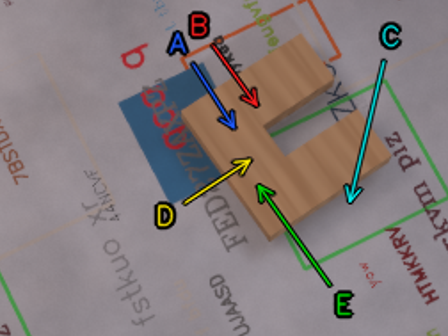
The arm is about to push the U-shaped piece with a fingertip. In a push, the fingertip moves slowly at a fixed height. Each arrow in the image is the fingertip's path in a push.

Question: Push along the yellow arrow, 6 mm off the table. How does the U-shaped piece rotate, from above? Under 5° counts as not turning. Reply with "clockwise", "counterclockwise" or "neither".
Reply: neither

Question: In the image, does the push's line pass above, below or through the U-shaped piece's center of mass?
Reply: Through it

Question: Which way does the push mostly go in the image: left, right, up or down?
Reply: right

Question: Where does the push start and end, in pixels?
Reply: From (184, 202) to (249, 160)
